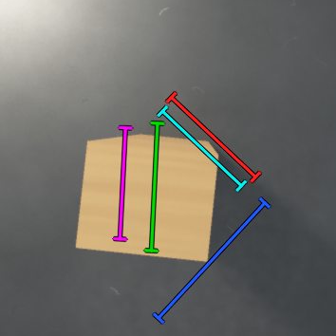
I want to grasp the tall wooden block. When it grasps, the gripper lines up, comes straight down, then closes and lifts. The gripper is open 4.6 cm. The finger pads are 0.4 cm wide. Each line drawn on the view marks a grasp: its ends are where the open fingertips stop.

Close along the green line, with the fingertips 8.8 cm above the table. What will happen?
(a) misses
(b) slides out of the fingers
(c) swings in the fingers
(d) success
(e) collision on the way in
d
